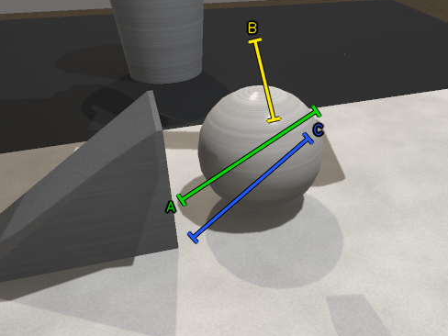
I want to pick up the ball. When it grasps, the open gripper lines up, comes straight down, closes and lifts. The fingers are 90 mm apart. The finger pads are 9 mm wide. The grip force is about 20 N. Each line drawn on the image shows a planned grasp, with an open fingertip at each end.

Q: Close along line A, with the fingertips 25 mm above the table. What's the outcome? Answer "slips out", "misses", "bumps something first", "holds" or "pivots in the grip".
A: holds
